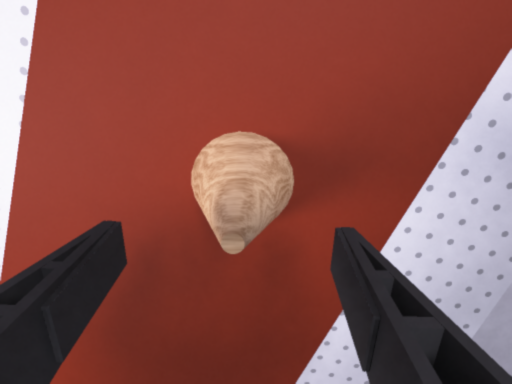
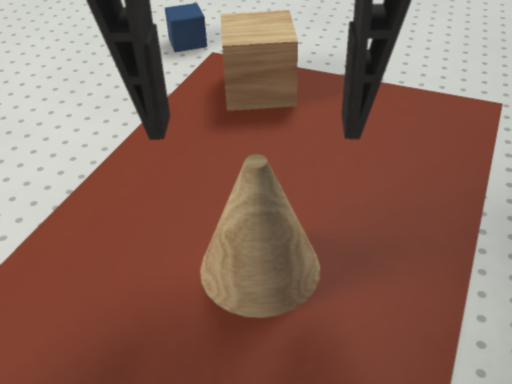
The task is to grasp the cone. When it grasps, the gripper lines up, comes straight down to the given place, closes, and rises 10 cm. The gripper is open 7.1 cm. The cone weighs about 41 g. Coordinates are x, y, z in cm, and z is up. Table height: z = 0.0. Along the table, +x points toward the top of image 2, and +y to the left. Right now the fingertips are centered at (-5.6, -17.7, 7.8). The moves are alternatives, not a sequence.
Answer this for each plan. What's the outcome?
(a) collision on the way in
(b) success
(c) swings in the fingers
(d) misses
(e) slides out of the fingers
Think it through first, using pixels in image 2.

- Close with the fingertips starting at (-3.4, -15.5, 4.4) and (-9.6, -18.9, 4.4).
Open fingertips: (211, 161) and (289, 256)
Their height above the table: 4.4 cm
Way in: clear.
The fingers overlap it by 2.2 cm from their tips.
Width at the pads: 2.4 cm
Once gripped, the pads press on it about 20° from head-on.
Weight: about 41 g
Center of mass: (259, 240), 0.4 cm horizontally from the middle of where it's gripped
The pads can hold that.
Answer: b

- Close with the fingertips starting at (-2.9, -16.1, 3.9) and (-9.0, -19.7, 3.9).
Open fingertips: (225, 163) and (308, 254)
Their height above the table: 3.9 cm
Way in: clear.
The fingers overlap it by 2.7 cm from their tips.
Width at the pads: 2.7 cm
Once gripped, the pads press on it about 20° from head-on.
Weight: about 41 g
Center of mass: (259, 240), 0.3 cm horizontally from the middle of where it's gripped
The pads can hold that.
Answer: b

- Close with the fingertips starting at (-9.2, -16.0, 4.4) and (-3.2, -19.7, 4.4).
Open fingertips: (215, 252) and (300, 157)
Their height above the table: 4.4 cm
Way in: clear.
The fingers overlap it by 2.2 cm from their tips.
Width at the pads: 2.4 cm
Once gripped, the pads press on it about 20° from head-on.
Weight: about 41 g
Center of mass: (259, 240), 0.1 cm horizontally from the middle of where it's gripped
The pads can hold that.
Answer: b

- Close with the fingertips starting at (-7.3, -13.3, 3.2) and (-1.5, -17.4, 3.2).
Open fingertips: (158, 239) and (251, 156)
Their height above the table: 3.2 cm
Way in: clear.
Between the pads: nothing. They close 0.5 cm to the side of it.
Answer: d

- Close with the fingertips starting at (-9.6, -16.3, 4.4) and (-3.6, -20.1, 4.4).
Open fingertips: (223, 258) and (308, 161)
Their height above the table: 4.4 cm
Way in: clear.
The fingers overlap it by 2.2 cm from their tips.
Width at the pads: 2.4 cm
Once gripped, the pads press on it about 20° from head-on.
Weight: about 41 g
Center of mass: (259, 240), 0.5 cm horizontally from the middle of where it's gripped
The pads can hold that.
Answer: b
